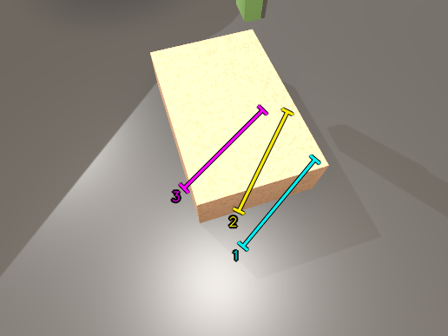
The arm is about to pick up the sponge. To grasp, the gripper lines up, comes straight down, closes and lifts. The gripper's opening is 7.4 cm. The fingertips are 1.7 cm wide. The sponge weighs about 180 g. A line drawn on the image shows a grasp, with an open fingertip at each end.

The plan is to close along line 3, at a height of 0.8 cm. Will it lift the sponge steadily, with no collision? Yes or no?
No
